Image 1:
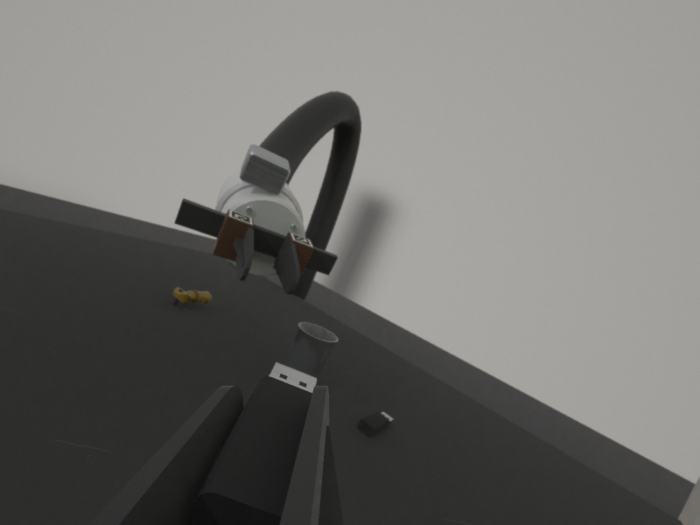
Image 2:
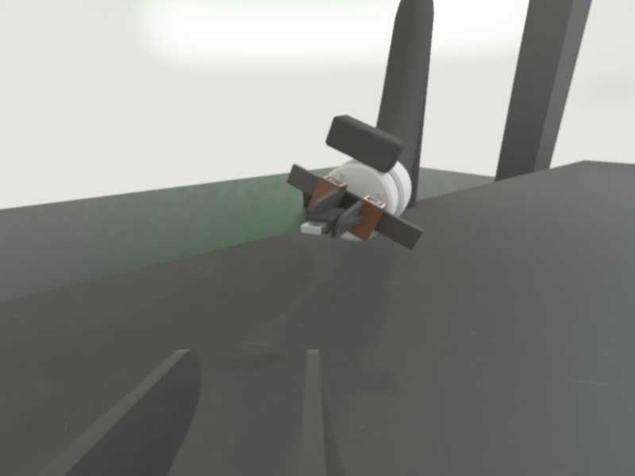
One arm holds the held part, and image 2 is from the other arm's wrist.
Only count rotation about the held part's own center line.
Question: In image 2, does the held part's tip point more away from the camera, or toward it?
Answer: toward
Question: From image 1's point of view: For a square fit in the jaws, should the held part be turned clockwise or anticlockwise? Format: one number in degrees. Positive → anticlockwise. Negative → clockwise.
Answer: 23
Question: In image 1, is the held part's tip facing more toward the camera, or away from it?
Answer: away
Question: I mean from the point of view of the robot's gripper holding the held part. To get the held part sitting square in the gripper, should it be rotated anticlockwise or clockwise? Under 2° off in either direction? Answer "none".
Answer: anticlockwise
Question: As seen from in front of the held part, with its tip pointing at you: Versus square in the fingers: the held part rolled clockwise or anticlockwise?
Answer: anticlockwise
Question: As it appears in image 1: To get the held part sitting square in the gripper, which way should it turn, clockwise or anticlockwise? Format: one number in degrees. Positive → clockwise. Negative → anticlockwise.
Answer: -23
